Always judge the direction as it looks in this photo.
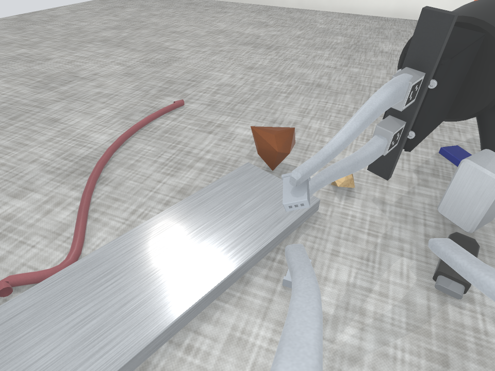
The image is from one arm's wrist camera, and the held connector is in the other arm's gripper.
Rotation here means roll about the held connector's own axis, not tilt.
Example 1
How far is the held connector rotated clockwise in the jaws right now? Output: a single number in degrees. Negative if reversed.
-22
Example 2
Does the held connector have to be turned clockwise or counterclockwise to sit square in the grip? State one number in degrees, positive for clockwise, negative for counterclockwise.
22
